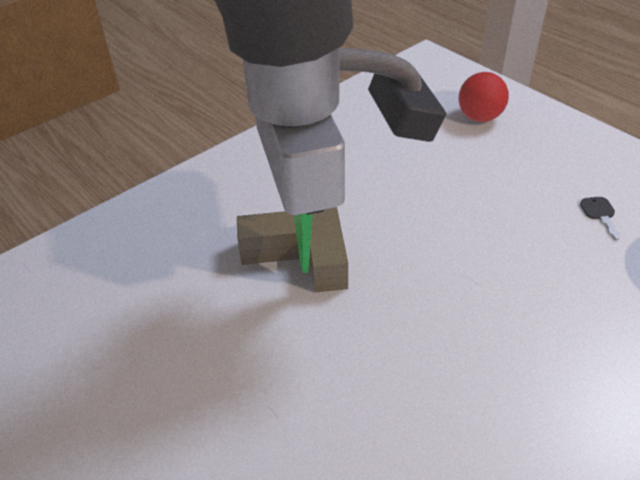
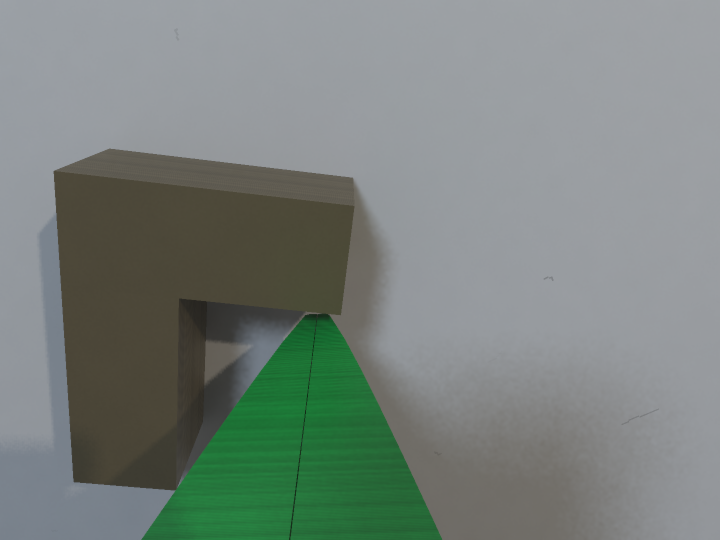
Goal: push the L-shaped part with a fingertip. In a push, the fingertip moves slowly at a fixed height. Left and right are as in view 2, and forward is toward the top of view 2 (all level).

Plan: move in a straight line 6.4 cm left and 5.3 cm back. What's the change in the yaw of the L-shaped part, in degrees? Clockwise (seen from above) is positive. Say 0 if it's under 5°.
17

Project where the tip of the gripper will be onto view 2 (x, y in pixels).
(115, 476)

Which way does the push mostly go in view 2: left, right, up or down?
left
